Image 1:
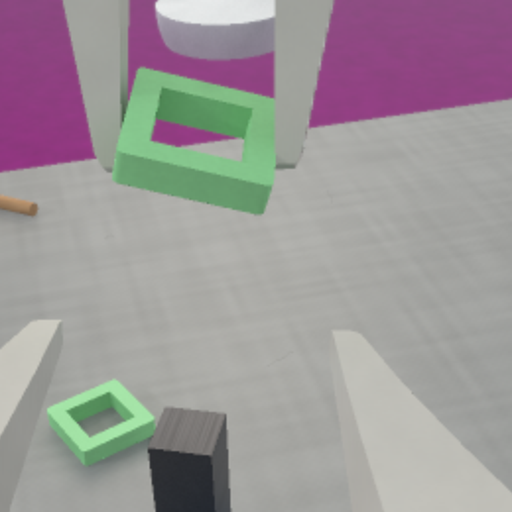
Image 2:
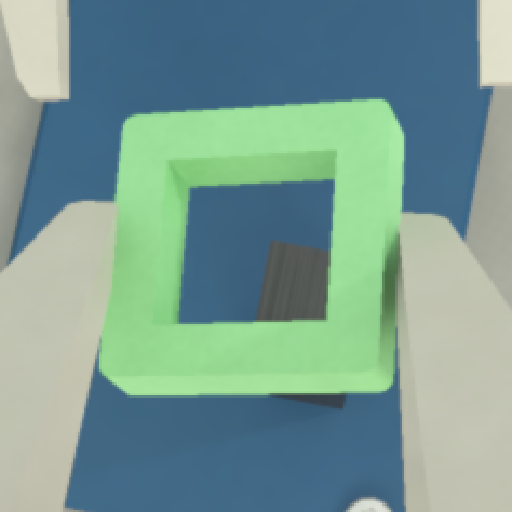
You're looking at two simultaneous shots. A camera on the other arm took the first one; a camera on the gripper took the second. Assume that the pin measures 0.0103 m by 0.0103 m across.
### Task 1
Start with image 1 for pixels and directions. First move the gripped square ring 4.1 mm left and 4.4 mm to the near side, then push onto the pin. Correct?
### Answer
No. Tilt the gripped square ring's upper end 14° left and 12° to the far side, pivoting on its leading end. Twist it 9° clockwise, as seen from its upper end. Then make that move, and push it straight on.
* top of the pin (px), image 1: [187, 430]
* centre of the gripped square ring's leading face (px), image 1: [195, 155]
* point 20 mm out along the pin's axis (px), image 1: [178, 327]
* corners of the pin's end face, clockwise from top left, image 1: [165, 406], [226, 413], [211, 455], [147, 447]
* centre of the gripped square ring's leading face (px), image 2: [264, 262]
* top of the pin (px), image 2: [312, 300]
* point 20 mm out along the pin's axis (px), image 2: [313, 262]
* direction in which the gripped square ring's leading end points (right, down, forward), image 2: [0.28, 0.32, 0.91]
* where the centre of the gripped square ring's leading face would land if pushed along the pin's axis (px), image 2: [275, 348]
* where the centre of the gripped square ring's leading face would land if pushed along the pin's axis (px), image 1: [211, 410]
